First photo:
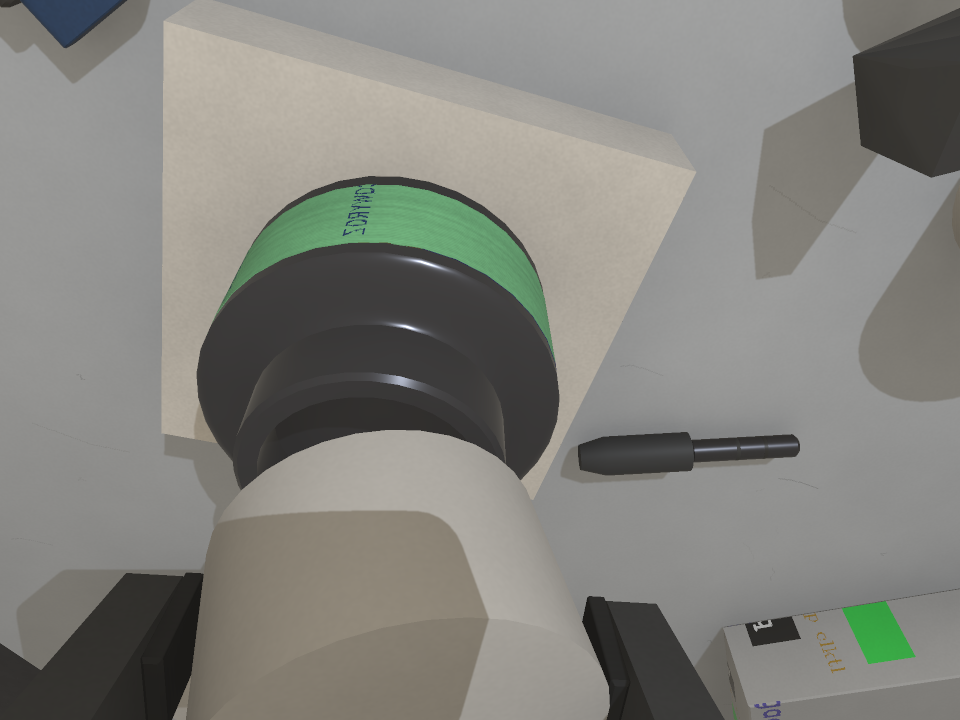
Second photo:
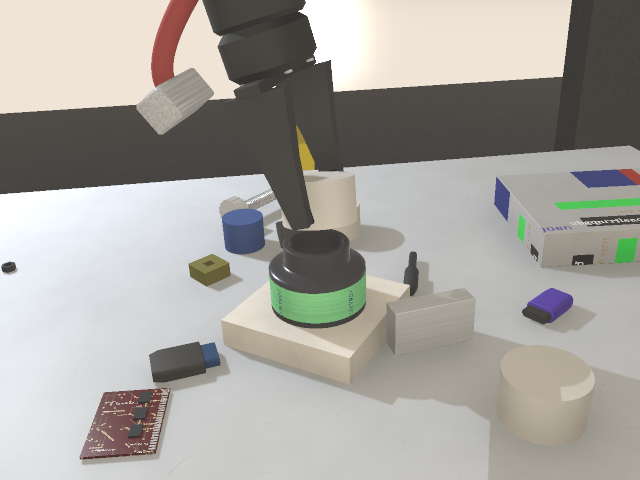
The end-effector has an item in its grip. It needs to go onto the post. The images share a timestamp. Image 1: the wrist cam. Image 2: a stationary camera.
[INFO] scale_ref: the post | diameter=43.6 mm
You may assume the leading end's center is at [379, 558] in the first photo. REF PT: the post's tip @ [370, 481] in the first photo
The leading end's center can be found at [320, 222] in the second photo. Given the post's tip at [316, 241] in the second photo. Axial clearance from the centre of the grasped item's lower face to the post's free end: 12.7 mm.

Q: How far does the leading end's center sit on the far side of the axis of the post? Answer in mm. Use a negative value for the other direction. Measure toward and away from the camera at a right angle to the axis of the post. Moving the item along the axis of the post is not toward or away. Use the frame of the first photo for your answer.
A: 2.2
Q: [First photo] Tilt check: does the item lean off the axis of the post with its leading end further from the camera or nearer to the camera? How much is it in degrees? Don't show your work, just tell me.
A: Further, 7.1°
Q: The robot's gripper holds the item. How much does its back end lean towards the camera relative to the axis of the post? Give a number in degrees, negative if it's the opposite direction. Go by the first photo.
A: 7.1
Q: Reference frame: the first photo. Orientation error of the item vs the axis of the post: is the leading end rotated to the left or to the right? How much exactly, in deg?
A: Left, 11.3°
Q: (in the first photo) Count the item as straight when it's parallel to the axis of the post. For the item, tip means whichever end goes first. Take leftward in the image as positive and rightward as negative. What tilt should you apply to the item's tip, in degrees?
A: -11.3°
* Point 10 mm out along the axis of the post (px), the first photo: [363, 532]
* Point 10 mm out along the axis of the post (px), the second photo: [315, 227]
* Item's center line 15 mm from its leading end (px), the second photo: [318, 199]
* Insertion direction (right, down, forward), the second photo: [0.04, 0.90, 0.43]
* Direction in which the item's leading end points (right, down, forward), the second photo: [0.07, 0.98, 0.21]
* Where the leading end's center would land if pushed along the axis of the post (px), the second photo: [320, 240]
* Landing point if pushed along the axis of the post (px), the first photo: [387, 492]
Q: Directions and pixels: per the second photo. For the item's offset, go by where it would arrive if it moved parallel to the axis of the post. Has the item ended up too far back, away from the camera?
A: Yes
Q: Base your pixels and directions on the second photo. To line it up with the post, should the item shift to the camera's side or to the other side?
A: the camera's side
